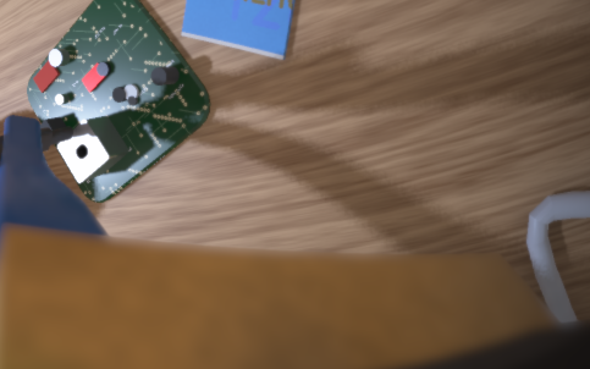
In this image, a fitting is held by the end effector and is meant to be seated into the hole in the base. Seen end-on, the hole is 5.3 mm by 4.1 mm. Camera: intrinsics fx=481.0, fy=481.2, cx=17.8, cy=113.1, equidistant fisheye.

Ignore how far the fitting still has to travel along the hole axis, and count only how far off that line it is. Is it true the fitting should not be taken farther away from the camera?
Yes
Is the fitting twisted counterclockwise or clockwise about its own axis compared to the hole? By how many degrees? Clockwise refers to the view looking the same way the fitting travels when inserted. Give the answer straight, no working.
29 degrees counterclockwise
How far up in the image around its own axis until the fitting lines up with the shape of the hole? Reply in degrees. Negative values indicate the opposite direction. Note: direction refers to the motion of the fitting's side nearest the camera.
-29
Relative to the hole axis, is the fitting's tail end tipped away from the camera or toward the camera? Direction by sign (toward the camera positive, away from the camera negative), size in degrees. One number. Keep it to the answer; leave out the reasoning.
-2
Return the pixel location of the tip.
(69, 133)
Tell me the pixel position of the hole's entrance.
(81, 151)
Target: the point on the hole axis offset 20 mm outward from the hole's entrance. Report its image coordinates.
(37, 163)
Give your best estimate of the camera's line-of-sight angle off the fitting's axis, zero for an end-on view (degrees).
44
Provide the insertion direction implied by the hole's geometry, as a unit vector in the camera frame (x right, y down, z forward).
[0.73, -0.12, 0.67]
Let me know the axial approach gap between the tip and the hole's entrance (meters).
0.001
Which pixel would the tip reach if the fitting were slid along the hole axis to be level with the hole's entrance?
(71, 132)
